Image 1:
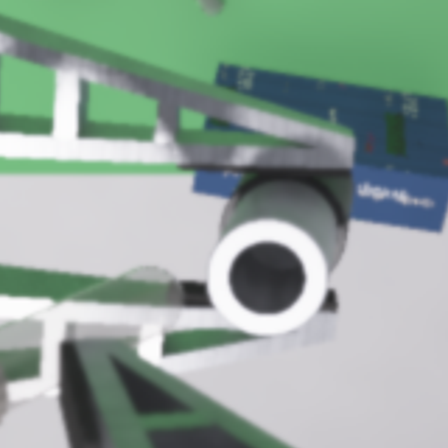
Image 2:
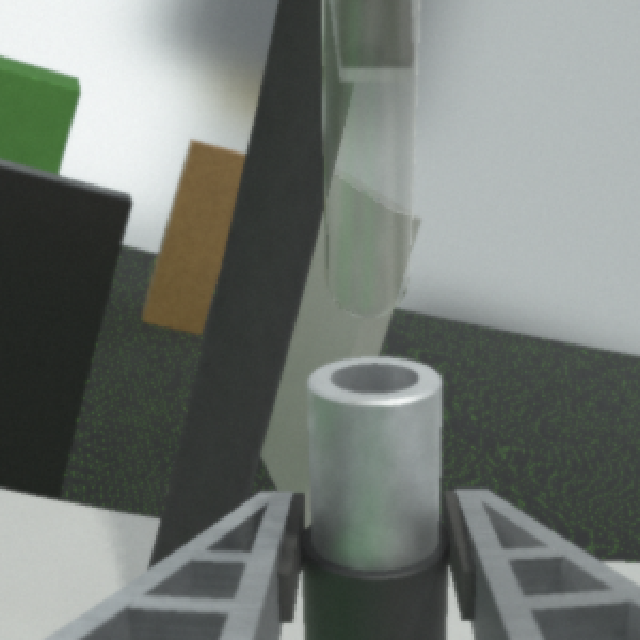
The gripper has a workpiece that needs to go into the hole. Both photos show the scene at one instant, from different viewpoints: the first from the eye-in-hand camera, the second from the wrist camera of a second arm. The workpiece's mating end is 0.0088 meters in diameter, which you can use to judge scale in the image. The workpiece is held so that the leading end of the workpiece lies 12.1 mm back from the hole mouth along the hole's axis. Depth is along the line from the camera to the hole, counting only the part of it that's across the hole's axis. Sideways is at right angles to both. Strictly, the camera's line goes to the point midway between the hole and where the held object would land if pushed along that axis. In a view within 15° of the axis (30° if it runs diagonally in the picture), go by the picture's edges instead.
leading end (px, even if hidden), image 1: (166, 291)
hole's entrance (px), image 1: (267, 278)
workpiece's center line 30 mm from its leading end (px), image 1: (16, 362)
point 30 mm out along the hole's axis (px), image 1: (237, 360)
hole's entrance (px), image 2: (374, 377)
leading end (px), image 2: (367, 308)
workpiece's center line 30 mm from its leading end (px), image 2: (370, 45)
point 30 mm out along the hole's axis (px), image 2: (373, 132)
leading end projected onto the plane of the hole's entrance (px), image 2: (367, 413)
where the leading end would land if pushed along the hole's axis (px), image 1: (183, 264)
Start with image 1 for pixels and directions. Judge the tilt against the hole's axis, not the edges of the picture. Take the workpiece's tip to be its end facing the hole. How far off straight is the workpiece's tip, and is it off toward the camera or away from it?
8.2°, toward the camera
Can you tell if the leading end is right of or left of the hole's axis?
left
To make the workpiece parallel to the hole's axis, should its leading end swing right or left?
left
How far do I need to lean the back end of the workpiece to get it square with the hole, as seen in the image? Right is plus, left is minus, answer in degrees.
19.7°
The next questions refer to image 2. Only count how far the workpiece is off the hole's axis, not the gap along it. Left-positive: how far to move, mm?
-1 mm
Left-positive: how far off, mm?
1 mm
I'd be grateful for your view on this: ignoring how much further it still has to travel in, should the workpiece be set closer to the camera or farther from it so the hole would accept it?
farther
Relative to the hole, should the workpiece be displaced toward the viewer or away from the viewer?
Away from the viewer
